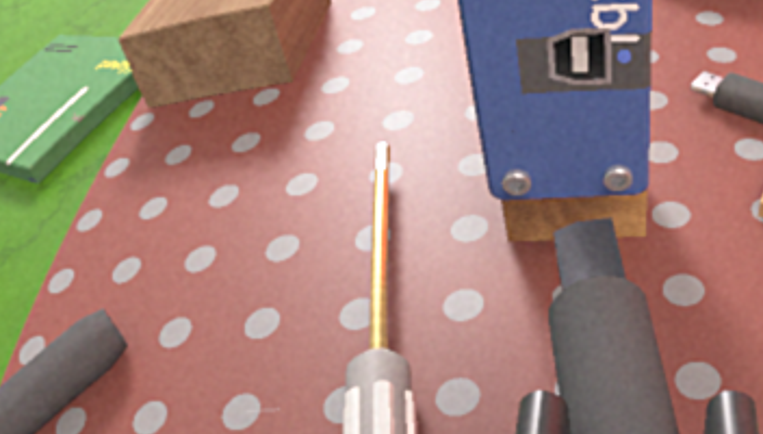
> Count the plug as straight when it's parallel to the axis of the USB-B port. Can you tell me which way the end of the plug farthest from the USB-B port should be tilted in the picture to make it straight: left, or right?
Left
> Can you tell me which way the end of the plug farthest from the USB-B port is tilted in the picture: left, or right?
Right
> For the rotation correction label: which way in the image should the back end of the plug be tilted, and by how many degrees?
Left, 8°
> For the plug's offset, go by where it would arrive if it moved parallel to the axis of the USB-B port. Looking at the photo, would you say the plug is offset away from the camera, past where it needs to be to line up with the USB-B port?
Yes
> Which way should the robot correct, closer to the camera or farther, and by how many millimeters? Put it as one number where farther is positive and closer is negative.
-6.6 mm
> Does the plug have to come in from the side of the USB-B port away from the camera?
Yes
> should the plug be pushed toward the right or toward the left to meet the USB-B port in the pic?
toward the left
